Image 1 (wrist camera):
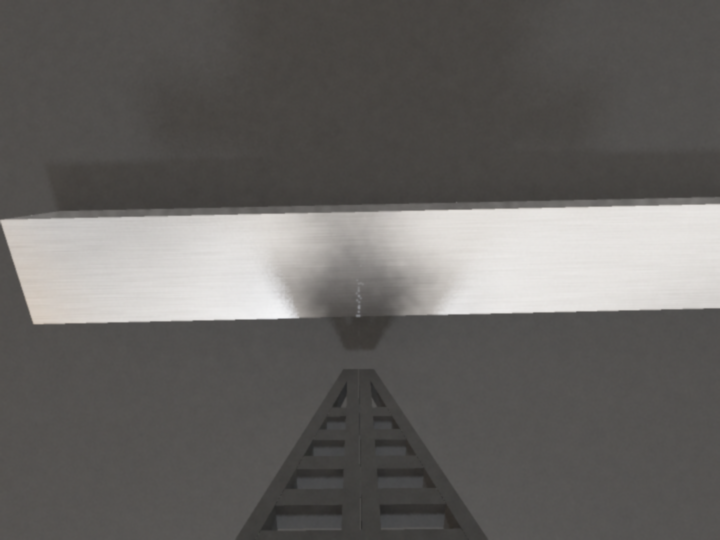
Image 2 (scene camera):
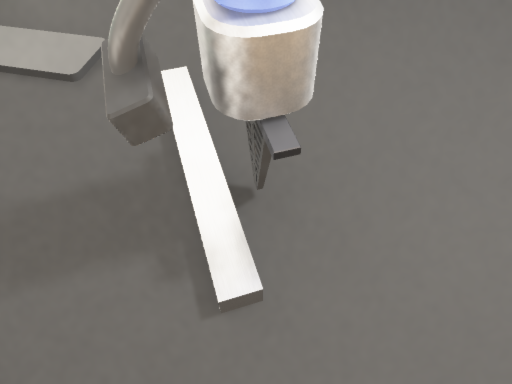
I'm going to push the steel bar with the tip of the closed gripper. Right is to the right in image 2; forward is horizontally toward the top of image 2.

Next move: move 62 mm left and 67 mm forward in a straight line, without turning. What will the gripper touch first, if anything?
The steel bar
